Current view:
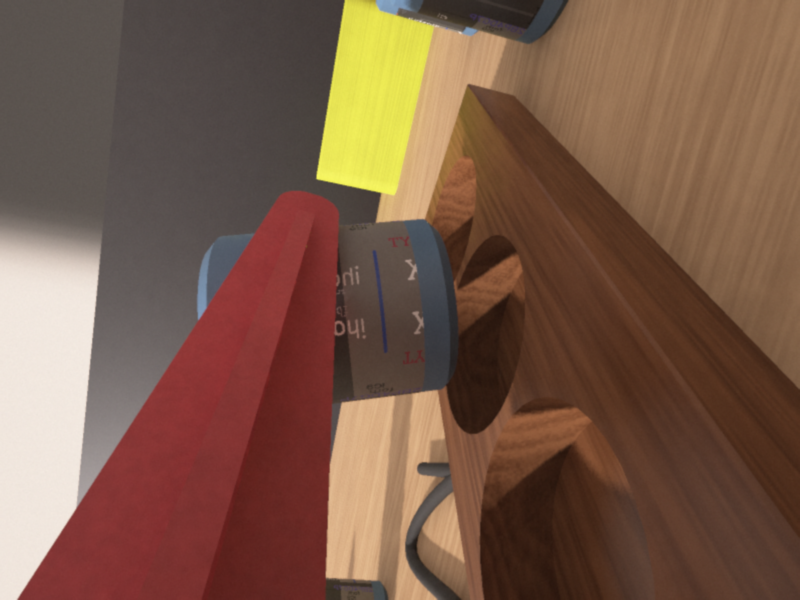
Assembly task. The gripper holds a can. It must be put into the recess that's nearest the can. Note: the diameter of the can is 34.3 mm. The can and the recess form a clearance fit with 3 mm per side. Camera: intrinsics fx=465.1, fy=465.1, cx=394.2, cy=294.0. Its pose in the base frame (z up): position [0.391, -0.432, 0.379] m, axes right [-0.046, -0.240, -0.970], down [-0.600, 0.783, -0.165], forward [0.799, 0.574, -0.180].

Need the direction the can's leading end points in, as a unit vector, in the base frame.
[0.10, -0.26, -0.96]
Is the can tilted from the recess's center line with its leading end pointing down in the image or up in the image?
Up
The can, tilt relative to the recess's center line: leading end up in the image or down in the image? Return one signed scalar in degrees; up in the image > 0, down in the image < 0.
15
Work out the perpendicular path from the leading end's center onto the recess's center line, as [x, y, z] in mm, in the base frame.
[-3.6, 3.1, 0.0]
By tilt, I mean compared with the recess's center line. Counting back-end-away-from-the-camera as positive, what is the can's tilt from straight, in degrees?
4 degrees
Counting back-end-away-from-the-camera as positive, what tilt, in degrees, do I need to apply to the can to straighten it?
-4 degrees
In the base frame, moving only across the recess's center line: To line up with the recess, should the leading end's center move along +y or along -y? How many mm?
+y, 3.1 mm
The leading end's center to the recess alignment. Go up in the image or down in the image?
Down
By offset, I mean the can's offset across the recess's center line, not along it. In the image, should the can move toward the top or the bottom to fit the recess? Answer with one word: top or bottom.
bottom
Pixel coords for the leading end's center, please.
[438, 302]
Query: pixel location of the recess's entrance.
[477, 332]
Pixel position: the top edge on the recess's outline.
[493, 235]
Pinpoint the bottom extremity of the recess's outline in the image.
[462, 429]
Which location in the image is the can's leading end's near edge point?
[456, 305]
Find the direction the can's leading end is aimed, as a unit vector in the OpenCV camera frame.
[0.99, -0.10, 0.11]
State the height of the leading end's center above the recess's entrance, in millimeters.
8.9 mm
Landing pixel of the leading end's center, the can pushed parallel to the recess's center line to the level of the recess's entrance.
[479, 309]
